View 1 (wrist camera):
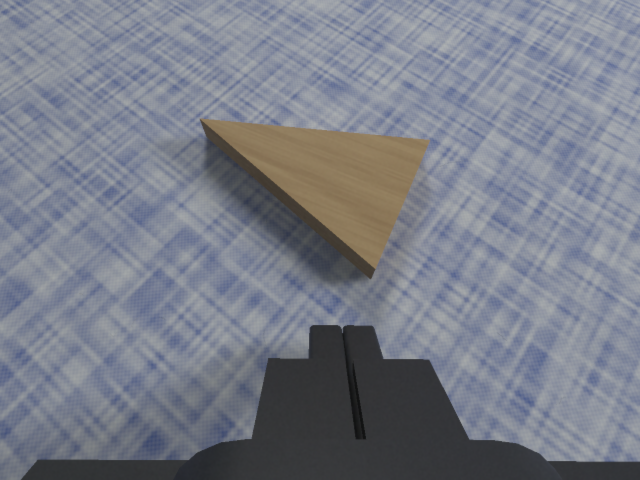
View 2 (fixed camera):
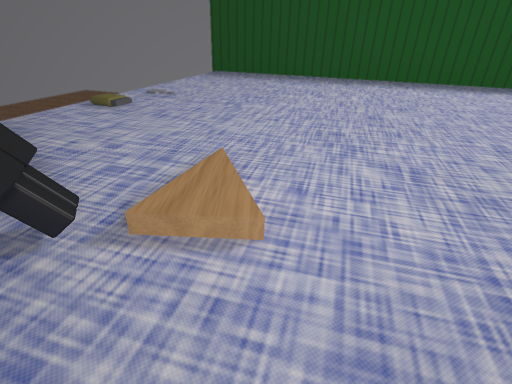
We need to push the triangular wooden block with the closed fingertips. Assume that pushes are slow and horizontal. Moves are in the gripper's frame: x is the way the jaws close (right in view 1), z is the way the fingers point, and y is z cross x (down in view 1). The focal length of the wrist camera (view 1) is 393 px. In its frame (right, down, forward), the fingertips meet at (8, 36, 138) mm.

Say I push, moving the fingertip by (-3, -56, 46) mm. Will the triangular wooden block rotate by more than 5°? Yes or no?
Yes

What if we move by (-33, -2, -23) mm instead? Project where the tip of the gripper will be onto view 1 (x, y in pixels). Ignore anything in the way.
(235, 376)

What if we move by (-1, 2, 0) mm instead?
(339, 346)
